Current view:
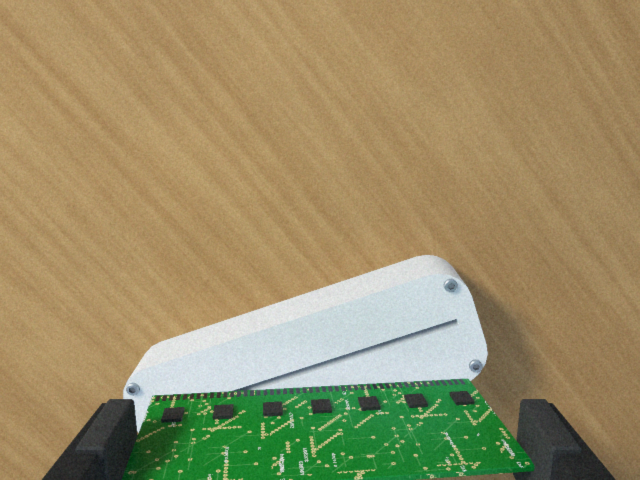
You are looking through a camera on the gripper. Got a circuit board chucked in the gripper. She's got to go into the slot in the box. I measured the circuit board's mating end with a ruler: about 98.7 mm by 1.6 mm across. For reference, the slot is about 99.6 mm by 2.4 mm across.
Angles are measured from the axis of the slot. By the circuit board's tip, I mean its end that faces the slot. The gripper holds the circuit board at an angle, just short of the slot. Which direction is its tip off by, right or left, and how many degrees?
Left, 6 degrees

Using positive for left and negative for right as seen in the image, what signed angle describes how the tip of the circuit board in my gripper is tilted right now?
6°

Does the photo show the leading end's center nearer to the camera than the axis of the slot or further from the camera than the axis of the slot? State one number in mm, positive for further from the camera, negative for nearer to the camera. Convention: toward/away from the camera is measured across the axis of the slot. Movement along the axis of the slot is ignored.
0.0

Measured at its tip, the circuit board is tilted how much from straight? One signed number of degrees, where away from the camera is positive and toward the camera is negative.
+2°

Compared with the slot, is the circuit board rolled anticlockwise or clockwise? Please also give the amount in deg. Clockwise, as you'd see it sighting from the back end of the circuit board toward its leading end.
Clockwise, 19 degrees

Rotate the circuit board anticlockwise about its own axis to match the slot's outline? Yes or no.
Yes

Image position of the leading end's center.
(314, 388)

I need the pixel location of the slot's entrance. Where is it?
(314, 367)

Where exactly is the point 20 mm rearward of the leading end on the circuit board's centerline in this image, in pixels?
(321, 422)

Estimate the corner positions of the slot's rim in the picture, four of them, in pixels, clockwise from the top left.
(181, 406), (451, 320), (453, 326), (184, 412)

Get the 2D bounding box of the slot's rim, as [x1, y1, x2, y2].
[181, 320, 453, 412]

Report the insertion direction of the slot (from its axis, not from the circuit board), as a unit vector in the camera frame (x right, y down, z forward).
[0.00, -0.26, 0.96]

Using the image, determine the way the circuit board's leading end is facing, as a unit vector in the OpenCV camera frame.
[-0.11, -0.23, 0.97]

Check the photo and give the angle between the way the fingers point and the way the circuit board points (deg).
7 degrees

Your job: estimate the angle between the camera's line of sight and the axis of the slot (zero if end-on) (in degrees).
28 degrees

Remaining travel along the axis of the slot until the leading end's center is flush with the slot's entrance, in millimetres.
13.8 mm

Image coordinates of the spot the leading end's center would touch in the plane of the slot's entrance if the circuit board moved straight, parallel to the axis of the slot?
(315, 367)
